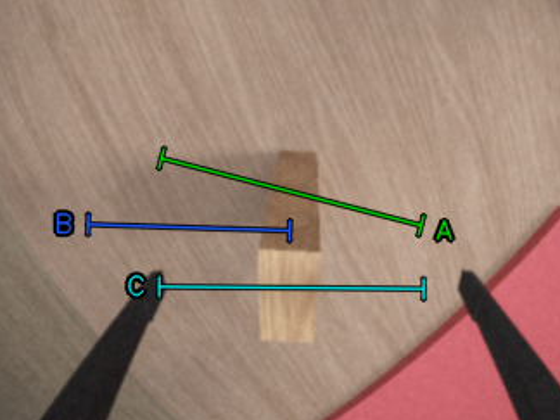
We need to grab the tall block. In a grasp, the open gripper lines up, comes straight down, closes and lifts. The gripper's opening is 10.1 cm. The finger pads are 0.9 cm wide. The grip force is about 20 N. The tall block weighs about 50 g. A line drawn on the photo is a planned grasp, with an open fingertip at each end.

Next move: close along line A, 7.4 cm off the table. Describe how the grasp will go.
The fingers miss it, and close on air.
